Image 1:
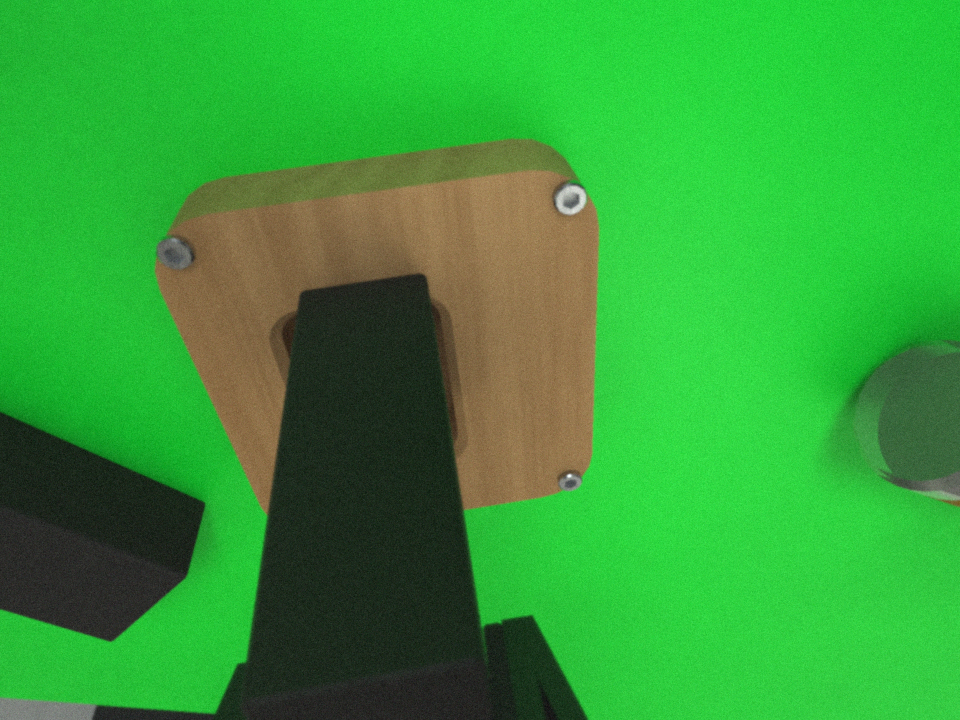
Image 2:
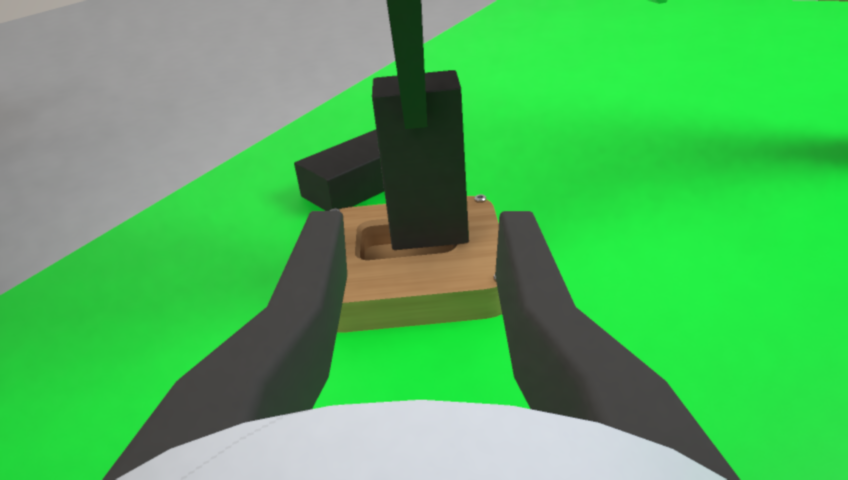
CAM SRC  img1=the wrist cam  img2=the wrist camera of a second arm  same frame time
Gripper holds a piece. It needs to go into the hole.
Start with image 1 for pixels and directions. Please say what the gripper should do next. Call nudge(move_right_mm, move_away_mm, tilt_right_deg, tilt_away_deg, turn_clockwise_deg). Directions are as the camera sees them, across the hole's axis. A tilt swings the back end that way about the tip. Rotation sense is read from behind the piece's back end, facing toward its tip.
nudge(-0.6, 11.2, -1, 0, 0)
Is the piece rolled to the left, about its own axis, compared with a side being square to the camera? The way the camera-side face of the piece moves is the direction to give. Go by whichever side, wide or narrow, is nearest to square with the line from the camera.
yes
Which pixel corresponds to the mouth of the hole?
x=377, y=396
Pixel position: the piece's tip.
x=379, y=356
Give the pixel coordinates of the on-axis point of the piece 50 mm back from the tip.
x=387, y=587
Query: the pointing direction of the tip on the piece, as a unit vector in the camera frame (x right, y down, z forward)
[-0.14, -0.61, 0.78]
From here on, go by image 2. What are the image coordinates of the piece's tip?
x=429, y=233
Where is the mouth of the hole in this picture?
x=405, y=235
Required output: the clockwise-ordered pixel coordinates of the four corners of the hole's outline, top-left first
x=361, y=223, x=448, y=214, x=453, y=249, x=358, y=258
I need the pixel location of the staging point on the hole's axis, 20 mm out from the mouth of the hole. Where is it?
x=401, y=197
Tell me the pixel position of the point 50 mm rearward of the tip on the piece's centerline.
x=419, y=131
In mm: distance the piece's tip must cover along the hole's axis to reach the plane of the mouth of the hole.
1.5 mm
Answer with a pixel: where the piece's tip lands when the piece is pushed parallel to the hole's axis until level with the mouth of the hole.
x=429, y=236
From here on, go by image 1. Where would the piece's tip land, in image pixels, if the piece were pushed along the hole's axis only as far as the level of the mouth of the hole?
x=379, y=352
